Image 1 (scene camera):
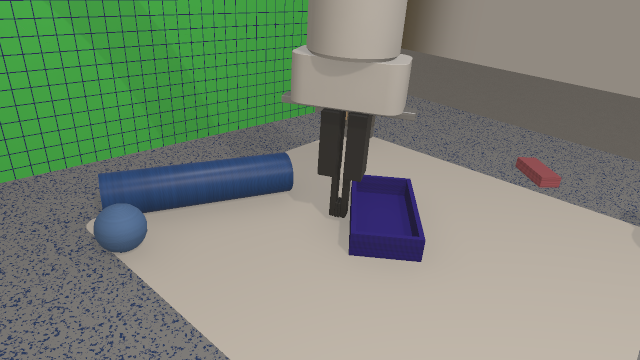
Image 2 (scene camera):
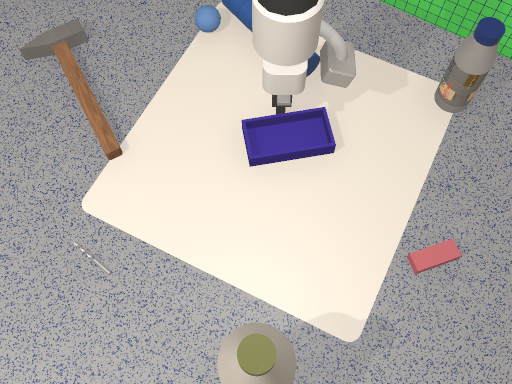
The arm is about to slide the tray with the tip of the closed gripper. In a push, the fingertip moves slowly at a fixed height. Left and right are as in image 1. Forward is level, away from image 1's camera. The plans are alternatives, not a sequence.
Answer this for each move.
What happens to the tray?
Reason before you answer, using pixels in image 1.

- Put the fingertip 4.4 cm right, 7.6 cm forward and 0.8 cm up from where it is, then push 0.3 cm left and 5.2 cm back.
Center of mass: (382, 215)
Path: (378, 171) to (381, 195)
The line of the push goes through the center of mass.
That leaves almost no lever to turn it.
Answer: It slides along with almost no turn.

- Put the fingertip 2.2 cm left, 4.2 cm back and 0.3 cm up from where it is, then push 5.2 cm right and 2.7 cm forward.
Center of mass: (382, 215)
Path: (313, 237) to (374, 222)
Looking along the push, its line passes 0.8 cm right of the center of mass.
Pushing on the right turns it counterclockwise.
Answer: It slides, and turns counterclockwise by about 20° (seen from above).

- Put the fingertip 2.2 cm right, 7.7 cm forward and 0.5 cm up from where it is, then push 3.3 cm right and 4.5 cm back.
Center of mass: (382, 215)
Path: (357, 173) to (395, 195)
Looking along the push, its line passes 3.3 cm left of the center of mass.
Pushing on the left turns it clockwise.
Answer: It slides, and turns clockwise by about 20° (seen from above).

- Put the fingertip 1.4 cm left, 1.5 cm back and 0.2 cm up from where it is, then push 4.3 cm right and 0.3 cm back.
Center of mass: (382, 215)
Path: (323, 220) to (373, 225)
Looking along the push, its line passes 1.8 cm right of the center of mass.
Pushing on the right turns it counterclockwise.
Answer: It slides, and turns counterclockwise by about 20° (seen from above).

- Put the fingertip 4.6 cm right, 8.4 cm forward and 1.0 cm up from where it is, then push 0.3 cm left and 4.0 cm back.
Center of mass: (382, 215)
Path: (379, 166) to (381, 183)
The line of the push goes through the center of mass.
That leaves almost no lever to turn it.
Answer: It slides along with almost no turn.
